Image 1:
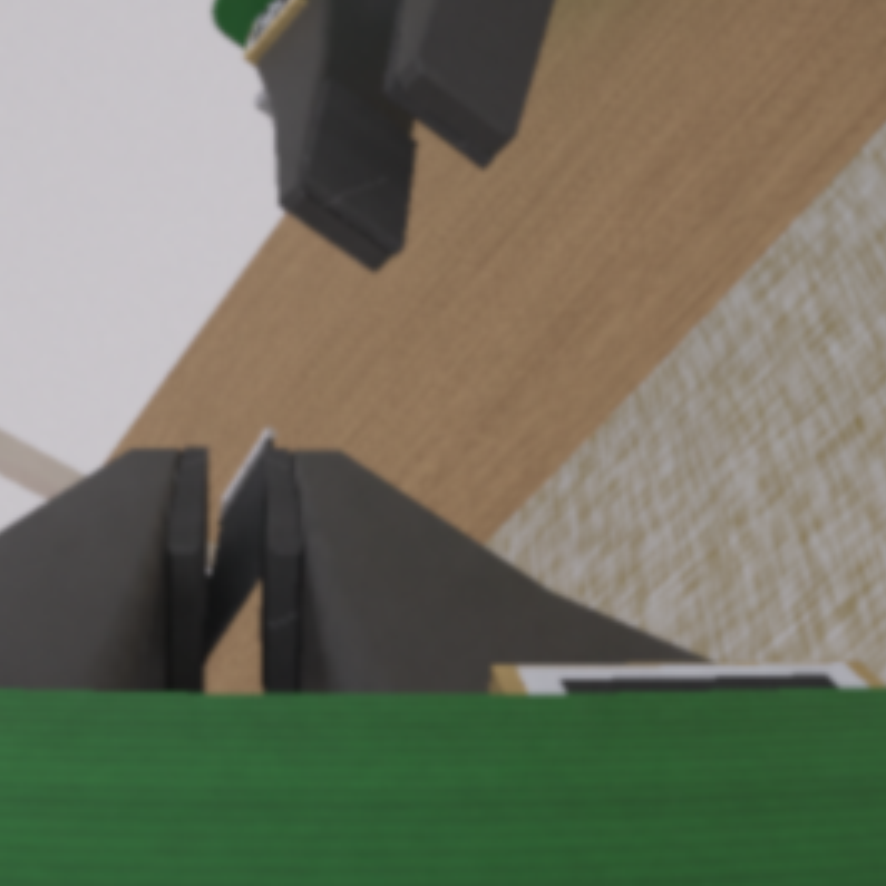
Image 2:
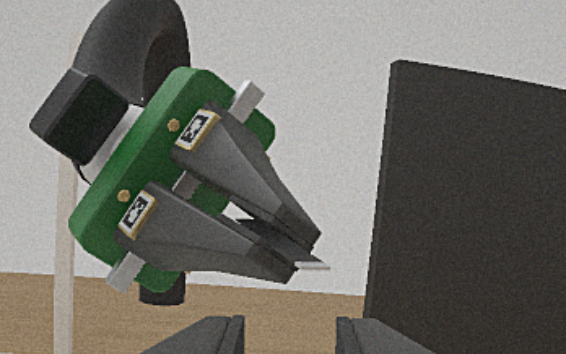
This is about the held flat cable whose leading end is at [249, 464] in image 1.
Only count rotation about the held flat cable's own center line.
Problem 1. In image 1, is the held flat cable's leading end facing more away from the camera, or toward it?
Away
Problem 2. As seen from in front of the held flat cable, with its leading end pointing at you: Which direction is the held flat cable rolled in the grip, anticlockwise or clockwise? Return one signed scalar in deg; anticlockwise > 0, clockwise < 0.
+31
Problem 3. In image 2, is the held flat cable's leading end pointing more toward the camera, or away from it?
Toward
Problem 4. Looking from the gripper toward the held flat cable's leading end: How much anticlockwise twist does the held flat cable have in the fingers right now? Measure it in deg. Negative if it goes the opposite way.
-31
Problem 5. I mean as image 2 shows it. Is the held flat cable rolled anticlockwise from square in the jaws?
Yes
